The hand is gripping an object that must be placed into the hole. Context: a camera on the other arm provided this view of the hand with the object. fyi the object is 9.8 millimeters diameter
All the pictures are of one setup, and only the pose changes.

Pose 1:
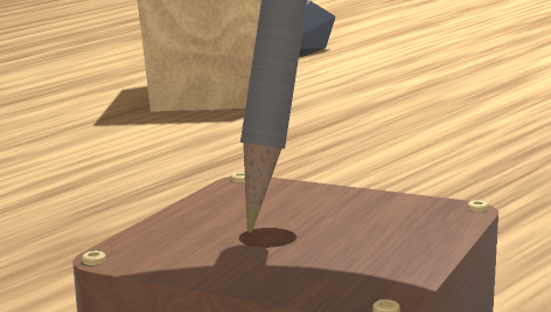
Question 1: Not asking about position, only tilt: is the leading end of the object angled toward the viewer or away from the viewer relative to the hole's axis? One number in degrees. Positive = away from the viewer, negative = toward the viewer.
-15.5

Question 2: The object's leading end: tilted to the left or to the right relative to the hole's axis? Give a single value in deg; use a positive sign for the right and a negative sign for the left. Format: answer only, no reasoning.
-10.0
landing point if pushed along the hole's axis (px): [249, 243]

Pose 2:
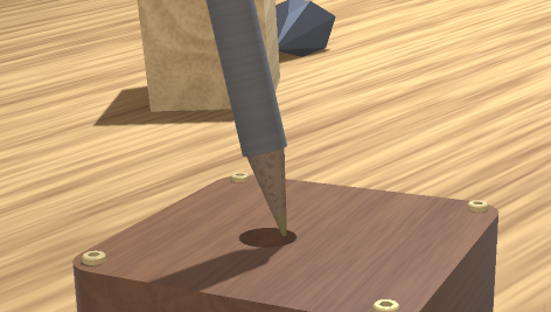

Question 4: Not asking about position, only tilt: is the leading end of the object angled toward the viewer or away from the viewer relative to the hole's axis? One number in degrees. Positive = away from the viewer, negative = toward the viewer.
-7.7

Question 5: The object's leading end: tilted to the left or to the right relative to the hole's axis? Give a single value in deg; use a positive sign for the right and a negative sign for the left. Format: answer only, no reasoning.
11.8
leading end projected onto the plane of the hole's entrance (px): [284, 243]

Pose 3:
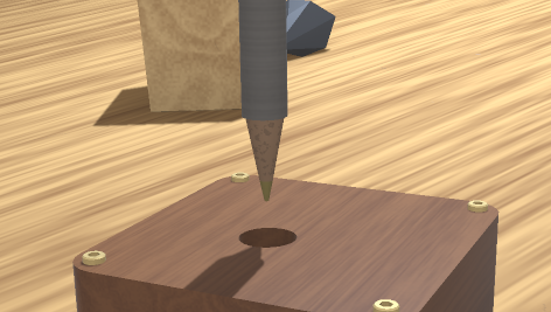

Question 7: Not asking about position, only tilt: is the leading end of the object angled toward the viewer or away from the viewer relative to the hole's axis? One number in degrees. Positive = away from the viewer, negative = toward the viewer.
-0.4

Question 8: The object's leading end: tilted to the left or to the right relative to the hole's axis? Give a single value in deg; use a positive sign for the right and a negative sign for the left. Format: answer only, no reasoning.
0.0
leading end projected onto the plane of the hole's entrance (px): [267, 237]

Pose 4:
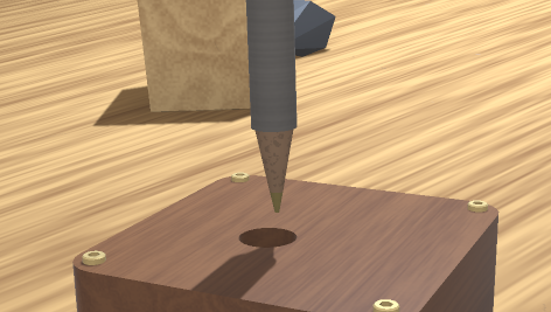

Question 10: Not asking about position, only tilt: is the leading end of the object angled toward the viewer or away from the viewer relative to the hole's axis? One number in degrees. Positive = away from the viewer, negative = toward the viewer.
-1.1

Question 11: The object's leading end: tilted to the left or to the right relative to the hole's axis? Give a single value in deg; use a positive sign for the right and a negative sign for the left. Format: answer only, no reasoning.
0.8
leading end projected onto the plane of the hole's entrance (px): [277, 238]

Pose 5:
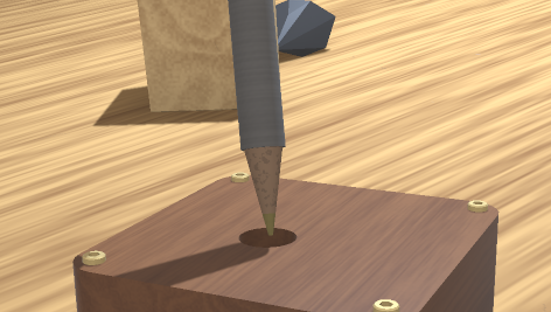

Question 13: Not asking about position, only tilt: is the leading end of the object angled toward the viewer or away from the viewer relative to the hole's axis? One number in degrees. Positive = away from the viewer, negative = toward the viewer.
-18.9

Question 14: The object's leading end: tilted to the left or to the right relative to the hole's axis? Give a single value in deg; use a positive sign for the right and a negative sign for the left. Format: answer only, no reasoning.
3.7
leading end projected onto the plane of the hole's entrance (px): [271, 242]

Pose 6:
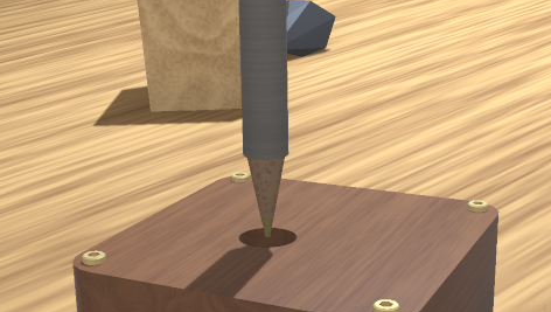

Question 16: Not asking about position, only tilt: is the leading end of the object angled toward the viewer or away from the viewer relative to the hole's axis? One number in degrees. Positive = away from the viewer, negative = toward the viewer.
0.0

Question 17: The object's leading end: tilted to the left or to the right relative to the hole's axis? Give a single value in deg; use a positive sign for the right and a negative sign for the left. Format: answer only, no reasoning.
0.0
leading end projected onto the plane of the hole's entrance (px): [267, 237]

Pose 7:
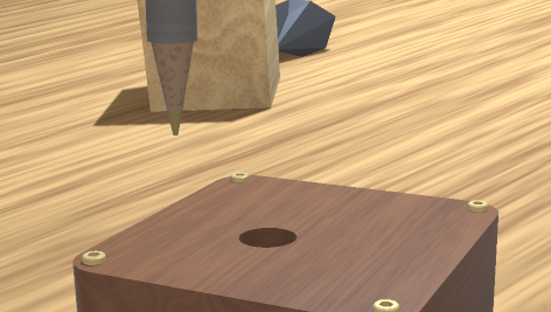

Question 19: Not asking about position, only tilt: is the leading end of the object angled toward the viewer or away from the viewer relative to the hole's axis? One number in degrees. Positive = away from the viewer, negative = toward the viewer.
-0.4

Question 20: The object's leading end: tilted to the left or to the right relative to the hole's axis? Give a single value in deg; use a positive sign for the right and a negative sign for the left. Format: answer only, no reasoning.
-0.9
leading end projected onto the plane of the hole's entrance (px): [181, 258]

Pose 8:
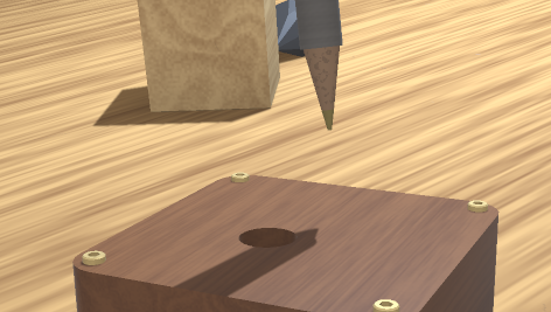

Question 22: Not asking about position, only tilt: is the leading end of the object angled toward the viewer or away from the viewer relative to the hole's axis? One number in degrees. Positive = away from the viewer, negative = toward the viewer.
-7.8

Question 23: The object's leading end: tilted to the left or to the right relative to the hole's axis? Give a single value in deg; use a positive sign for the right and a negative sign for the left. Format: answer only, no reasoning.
5.4
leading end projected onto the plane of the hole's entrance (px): [329, 213]
